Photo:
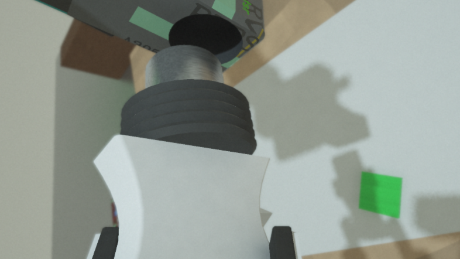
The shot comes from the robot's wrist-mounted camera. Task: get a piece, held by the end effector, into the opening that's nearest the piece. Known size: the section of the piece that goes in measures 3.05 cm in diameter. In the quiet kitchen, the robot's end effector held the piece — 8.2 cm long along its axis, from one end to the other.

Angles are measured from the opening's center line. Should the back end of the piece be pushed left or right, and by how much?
Left, 8°

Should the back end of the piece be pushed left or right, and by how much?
Left, 8°

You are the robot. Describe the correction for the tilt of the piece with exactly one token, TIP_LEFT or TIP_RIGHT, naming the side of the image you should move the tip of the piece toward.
TIP_RIGHT

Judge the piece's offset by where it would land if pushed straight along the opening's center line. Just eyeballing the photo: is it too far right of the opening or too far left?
It's too far left.

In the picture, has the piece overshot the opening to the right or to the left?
It has overshot to the left.

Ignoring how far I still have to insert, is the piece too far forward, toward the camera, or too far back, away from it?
It's too far back.

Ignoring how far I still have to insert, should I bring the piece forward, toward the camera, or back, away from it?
I should bring it forward.

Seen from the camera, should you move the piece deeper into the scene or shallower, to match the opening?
Shallower
